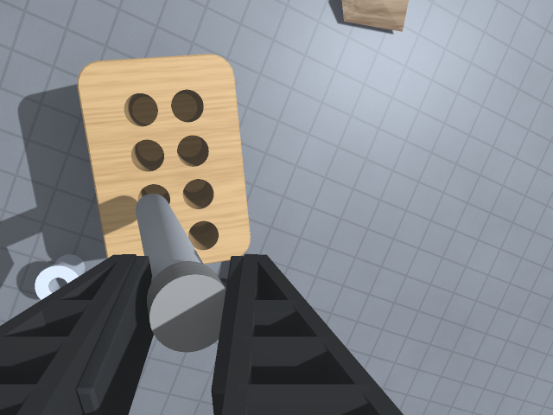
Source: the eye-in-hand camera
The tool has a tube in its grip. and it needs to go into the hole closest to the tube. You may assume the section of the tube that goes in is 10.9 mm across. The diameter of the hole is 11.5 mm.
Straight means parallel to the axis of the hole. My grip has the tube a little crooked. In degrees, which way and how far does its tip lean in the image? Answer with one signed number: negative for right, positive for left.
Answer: 5.8°
